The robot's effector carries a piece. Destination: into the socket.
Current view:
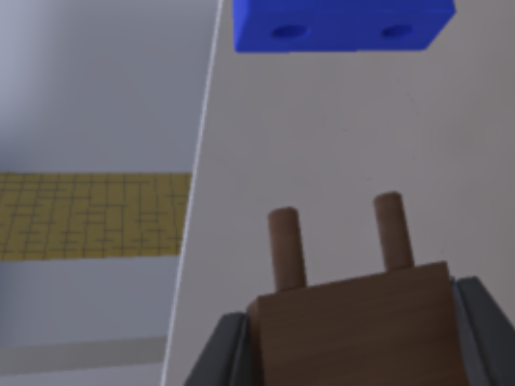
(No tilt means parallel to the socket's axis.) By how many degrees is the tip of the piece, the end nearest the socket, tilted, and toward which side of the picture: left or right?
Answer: 3° to the left

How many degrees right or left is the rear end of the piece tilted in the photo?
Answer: 3° right.

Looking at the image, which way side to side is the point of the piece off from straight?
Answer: Left

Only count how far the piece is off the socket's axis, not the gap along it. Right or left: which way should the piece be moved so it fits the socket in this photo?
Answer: right

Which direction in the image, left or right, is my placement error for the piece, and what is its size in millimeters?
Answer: Left, 5.4 mm

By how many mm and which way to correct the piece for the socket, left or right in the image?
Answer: 5.4 mm right

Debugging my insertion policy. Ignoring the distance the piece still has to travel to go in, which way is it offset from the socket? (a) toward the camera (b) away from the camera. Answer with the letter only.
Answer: b
